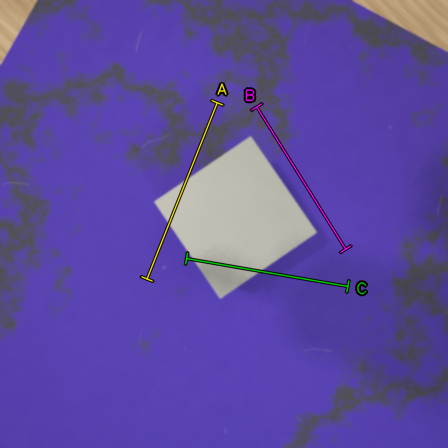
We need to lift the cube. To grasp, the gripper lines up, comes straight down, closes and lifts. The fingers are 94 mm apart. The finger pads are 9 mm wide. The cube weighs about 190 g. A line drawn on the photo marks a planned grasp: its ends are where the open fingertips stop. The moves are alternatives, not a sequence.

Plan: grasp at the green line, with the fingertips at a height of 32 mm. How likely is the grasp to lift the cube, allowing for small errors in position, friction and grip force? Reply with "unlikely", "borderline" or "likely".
unlikely

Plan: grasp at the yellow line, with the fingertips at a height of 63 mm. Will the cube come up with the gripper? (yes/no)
no
